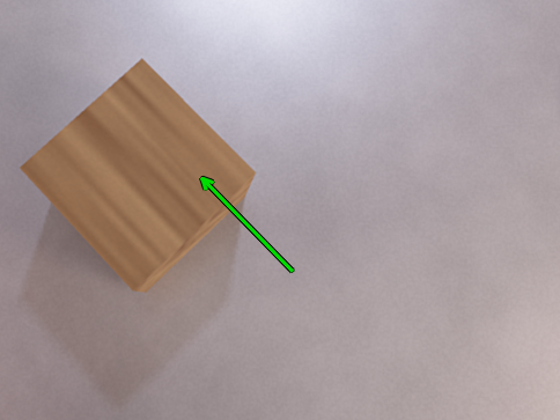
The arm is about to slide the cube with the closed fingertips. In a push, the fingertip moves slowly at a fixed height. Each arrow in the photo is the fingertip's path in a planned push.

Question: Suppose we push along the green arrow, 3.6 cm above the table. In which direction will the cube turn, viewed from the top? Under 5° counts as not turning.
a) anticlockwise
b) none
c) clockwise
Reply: a
